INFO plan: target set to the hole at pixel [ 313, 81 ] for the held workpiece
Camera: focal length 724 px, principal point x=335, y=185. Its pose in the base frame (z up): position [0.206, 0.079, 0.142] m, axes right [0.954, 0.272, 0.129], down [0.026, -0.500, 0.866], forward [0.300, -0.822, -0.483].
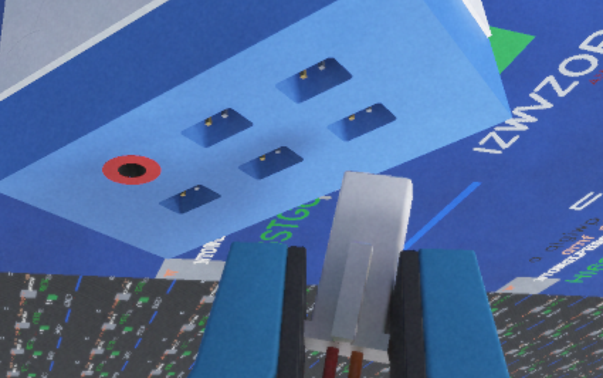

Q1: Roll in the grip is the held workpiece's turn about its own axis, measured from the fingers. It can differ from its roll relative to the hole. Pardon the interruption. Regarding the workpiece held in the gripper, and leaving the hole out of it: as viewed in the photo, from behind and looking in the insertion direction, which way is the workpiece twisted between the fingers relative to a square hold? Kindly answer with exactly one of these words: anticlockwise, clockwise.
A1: anticlockwise

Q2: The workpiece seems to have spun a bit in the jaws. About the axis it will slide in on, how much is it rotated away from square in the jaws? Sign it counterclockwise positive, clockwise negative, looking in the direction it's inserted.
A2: 8°

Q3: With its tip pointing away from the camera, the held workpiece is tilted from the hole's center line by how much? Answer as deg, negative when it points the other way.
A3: -1

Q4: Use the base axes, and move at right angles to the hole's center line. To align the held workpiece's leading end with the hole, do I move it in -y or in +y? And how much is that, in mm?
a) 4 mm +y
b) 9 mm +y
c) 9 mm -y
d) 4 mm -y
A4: a

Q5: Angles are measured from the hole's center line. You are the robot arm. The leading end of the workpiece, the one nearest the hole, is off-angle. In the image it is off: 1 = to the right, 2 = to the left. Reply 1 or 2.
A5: 1

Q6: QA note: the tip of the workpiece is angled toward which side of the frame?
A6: Right

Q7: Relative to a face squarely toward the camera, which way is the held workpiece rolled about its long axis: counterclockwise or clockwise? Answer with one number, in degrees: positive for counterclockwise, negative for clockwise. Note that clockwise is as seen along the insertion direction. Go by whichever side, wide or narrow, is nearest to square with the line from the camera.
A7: 9

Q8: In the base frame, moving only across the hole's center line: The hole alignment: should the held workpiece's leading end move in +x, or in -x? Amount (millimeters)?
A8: -x, 8 mm

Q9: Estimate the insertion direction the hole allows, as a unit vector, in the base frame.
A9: [0.00, 0.00, -1.00]

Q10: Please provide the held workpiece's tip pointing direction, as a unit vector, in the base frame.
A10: [0.30, 0.14, -0.94]

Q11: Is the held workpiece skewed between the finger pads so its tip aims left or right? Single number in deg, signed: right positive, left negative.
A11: 10

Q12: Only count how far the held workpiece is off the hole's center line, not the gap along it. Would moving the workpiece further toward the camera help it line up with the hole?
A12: Yes

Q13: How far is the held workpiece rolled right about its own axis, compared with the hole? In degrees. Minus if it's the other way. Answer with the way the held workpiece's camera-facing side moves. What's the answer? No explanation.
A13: 25

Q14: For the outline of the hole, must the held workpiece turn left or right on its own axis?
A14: Left

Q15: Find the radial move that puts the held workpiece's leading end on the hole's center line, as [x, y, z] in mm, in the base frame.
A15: [-8.4, 3.7, 0.0]

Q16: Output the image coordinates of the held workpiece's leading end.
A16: x=379, y=182

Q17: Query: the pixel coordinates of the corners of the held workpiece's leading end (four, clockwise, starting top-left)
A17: x=344, y=168, x=411, y=177, x=412, y=196, x=348, y=187

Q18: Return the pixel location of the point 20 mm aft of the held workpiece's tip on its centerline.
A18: x=350, y=327

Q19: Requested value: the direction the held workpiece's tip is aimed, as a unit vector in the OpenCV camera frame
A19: [0.20, -0.88, 0.43]

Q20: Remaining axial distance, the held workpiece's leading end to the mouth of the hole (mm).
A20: 13 mm

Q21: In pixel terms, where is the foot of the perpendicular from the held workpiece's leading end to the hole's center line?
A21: x=326, y=166

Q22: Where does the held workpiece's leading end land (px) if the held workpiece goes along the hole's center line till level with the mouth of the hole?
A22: x=364, y=101

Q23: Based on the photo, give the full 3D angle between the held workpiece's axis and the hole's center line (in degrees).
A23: 19°
